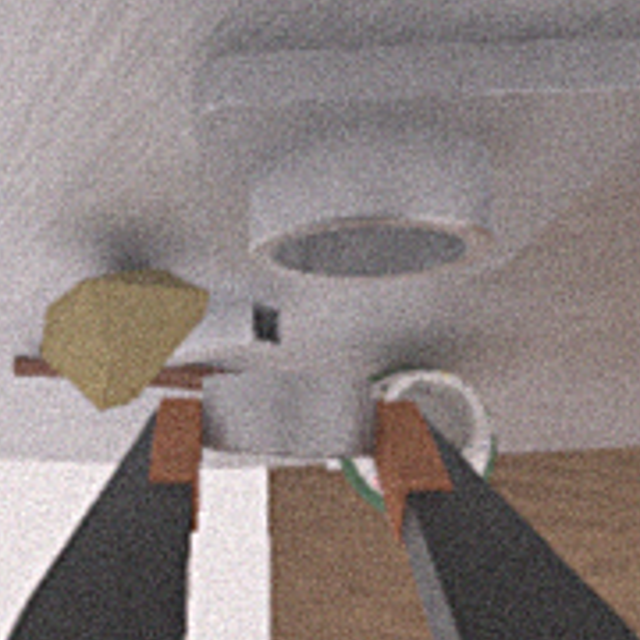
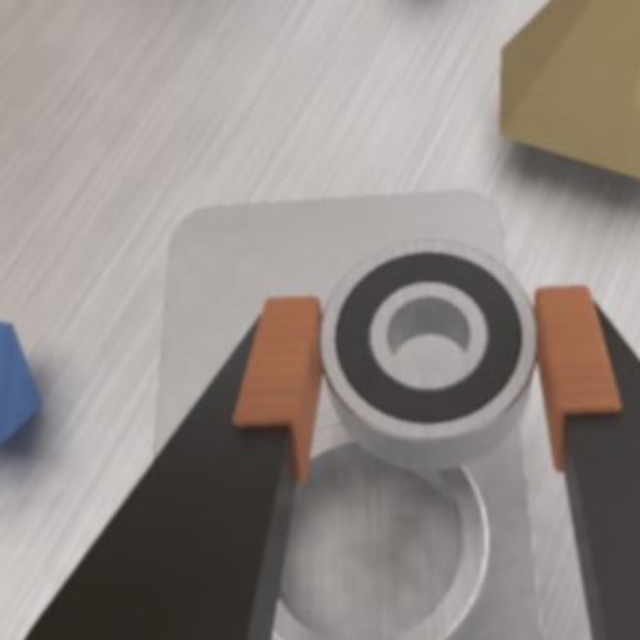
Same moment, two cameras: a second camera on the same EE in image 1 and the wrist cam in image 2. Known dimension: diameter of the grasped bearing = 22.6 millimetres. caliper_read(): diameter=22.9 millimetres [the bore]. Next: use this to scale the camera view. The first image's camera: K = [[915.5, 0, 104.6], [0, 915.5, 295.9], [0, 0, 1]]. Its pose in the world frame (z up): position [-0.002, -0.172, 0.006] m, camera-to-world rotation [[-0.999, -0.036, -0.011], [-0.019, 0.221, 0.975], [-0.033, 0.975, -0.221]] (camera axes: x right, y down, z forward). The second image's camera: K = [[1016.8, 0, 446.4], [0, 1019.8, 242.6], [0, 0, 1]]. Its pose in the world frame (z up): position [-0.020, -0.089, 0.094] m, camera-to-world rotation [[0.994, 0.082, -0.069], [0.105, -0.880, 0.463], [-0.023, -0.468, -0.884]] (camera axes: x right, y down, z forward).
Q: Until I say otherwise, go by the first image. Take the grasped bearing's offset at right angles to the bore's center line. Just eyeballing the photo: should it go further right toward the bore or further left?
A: It should go further right.
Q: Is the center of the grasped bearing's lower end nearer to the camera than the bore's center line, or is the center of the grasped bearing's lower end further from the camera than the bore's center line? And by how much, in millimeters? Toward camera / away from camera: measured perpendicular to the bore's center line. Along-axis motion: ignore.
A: 13.9 mm further
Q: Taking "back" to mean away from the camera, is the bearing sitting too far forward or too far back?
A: too far back
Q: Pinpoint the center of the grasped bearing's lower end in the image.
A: [288, 382]
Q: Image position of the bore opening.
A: [367, 254]
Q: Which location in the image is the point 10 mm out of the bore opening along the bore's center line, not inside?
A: [370, 336]
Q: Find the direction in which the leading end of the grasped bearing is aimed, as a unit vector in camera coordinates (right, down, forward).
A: [0.05, -0.98, 0.19]
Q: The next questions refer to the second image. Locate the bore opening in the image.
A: [363, 538]
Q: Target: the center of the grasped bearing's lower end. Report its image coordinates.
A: [429, 370]
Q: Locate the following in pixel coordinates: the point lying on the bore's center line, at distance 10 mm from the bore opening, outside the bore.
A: [355, 518]
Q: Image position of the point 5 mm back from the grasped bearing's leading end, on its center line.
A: [429, 351]
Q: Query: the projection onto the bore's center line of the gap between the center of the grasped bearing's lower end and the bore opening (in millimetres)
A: 13.7
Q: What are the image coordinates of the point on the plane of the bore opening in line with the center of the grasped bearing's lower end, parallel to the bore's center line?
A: [434, 410]
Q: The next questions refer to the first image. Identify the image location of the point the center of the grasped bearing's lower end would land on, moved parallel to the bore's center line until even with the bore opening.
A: [286, 283]
